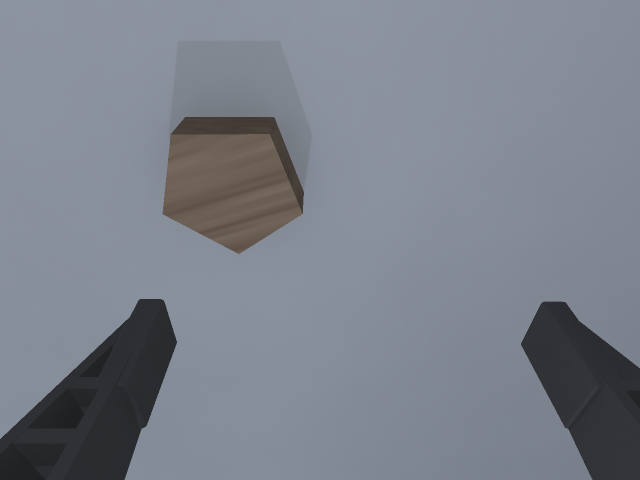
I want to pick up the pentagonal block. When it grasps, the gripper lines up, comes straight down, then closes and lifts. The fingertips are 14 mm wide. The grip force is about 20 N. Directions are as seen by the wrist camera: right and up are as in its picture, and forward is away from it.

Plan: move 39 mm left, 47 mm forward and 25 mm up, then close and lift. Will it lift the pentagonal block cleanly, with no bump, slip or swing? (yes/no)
no

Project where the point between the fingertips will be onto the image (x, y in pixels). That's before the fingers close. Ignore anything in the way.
(240, 230)

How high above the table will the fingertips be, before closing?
9 mm

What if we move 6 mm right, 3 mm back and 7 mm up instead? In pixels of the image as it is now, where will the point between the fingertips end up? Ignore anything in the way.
(374, 298)

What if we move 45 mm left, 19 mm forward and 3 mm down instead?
(203, 318)

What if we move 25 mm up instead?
(351, 226)

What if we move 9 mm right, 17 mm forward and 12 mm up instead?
(375, 271)

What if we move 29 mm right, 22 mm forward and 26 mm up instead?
(436, 227)

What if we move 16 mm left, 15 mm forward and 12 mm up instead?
(293, 272)

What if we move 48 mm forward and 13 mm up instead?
(341, 263)
